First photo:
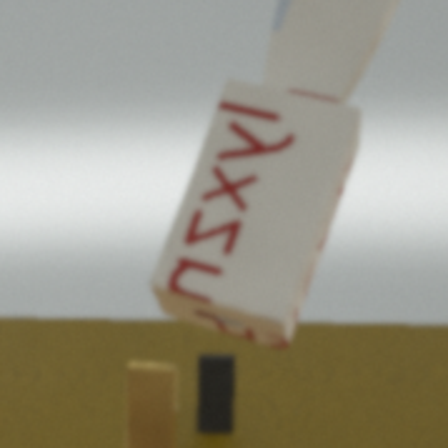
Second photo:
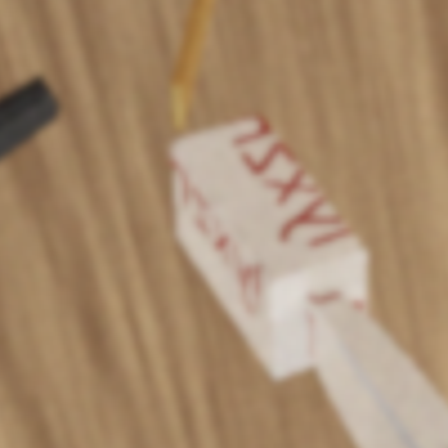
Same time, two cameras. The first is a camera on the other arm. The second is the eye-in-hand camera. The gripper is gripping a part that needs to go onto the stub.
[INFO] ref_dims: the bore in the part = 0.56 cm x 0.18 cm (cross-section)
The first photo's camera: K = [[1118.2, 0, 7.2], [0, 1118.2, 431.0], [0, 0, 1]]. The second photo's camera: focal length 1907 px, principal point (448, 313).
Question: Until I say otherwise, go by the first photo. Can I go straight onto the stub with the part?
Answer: No. Tilt the part's tail end 19° left and 28° toward the camera, pivoting on its leading end. Shift the part 0.0069 m left and 0.0032 m toward the camera. Then push it straight on.
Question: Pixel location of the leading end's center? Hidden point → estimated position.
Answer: (218, 318)
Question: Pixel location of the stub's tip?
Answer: (151, 364)
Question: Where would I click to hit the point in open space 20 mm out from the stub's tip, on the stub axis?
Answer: (152, 170)
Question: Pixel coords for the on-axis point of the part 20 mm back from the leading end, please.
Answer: (282, 148)
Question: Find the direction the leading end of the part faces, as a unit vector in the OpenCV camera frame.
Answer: [-0.36, 0.93, -0.09]
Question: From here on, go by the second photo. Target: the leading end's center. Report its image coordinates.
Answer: (218, 176)
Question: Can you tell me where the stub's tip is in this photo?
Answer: (176, 109)
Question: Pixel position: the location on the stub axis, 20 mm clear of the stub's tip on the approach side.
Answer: (154, 199)
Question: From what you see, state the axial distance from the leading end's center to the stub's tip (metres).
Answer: 0.0042 m
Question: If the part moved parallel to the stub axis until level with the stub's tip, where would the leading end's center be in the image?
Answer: (222, 158)
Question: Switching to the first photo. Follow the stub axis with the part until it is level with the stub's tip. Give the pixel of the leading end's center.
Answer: (217, 356)
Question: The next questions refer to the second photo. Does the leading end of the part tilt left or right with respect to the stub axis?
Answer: Left
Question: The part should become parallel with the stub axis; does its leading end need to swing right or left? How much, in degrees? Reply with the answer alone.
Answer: Right, 33°
